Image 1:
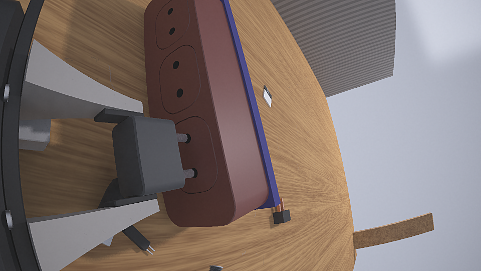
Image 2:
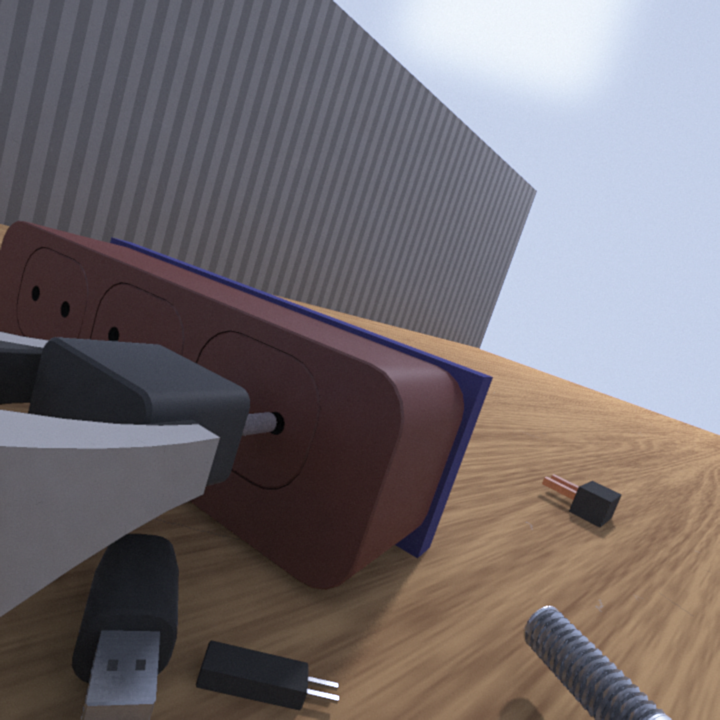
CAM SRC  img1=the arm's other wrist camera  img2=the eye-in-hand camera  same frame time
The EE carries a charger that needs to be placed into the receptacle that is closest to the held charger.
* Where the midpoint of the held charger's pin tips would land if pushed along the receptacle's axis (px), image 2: (246, 405)
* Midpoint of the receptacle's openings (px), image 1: (190, 155)
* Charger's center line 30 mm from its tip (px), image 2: (127, 414)
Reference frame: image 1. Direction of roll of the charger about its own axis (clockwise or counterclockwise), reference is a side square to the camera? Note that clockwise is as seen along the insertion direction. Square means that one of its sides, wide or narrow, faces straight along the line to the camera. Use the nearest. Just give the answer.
Counterclockwise
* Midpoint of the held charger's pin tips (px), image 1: (188, 155)
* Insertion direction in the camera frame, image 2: [0.49, 0.03, 0.87]
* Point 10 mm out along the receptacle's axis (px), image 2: (215, 410)
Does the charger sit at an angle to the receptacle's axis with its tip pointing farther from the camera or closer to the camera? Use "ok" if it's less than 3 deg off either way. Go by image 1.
ok
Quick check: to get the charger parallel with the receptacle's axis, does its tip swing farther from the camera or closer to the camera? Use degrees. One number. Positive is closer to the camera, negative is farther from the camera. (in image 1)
0
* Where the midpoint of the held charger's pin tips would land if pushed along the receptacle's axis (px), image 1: (191, 155)
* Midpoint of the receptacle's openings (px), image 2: (246, 407)
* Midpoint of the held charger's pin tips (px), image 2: (240, 405)
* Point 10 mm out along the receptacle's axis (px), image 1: (177, 156)
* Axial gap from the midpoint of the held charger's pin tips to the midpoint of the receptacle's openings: 2.1 mm
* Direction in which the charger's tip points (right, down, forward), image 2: [0.49, 0.03, 0.87]
